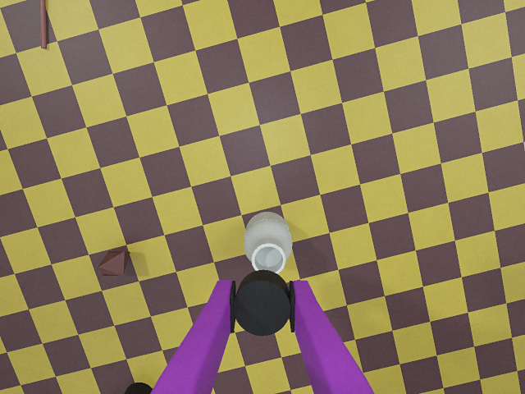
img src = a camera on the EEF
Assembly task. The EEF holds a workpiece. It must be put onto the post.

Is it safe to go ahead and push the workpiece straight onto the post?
Not yet. Swing the workpiece's rear end 3° to the right and 5° further from the camera, pivoting on its leading end. Move the workpiece 3 mm to the right and 2 mm nearer to the camera. Then slide it straight on.
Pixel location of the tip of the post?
[268, 260]
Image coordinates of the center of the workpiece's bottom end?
[263, 295]
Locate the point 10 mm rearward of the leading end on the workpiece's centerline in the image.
[262, 302]
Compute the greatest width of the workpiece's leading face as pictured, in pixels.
52 px
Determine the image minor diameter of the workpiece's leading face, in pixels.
50 px
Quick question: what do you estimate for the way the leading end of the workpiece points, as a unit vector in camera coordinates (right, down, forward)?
[0.05, -0.09, 1.00]
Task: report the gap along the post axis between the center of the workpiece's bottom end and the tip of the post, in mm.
45 mm
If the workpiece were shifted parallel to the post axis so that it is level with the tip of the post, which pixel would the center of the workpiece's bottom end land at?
[263, 263]
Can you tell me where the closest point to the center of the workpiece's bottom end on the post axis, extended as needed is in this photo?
[270, 291]
